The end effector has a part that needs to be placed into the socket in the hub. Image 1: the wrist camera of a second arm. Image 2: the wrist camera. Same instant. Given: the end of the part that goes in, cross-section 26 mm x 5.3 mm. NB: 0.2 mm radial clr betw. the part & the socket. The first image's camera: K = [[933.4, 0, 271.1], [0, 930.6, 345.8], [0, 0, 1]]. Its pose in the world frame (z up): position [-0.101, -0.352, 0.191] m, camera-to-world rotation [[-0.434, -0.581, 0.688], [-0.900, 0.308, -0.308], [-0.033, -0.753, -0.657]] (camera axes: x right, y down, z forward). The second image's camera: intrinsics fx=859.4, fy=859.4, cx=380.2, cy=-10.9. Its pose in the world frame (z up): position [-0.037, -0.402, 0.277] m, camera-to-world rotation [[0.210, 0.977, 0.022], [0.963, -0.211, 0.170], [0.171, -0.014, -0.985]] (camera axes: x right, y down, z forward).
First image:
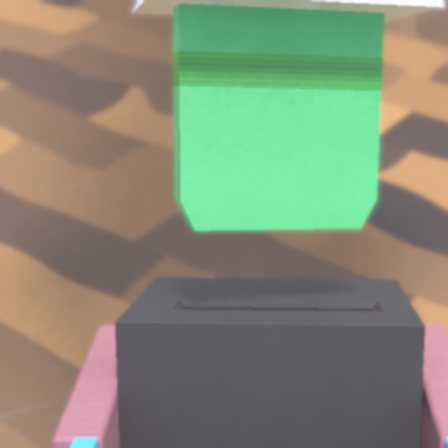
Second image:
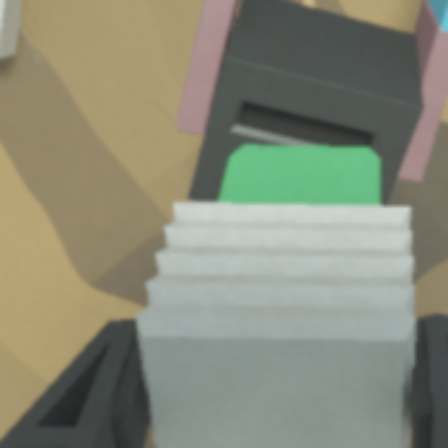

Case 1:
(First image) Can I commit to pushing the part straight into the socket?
No. Turn the part 16 degrees clockwise, as seen from its tail end. Shift the part 2.5 mm farther from the camera. Then slide it straight in.

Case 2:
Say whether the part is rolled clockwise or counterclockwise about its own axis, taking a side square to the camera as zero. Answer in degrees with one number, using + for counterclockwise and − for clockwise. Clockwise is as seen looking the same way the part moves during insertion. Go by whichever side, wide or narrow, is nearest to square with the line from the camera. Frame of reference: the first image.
14
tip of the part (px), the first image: (275,227)
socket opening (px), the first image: (277,305)
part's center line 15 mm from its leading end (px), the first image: (277,110)
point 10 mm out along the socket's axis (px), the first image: (278,232)
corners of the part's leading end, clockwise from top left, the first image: (189,226), (349,224), (360,228), (195,230)
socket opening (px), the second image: (305,132)
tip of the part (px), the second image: (306,156)
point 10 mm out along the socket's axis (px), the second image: (301,164)
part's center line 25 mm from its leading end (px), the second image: (294,254)
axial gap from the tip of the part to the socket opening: 10.9 mm
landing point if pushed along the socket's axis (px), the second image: (310,122)
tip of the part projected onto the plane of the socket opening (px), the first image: (275,308)
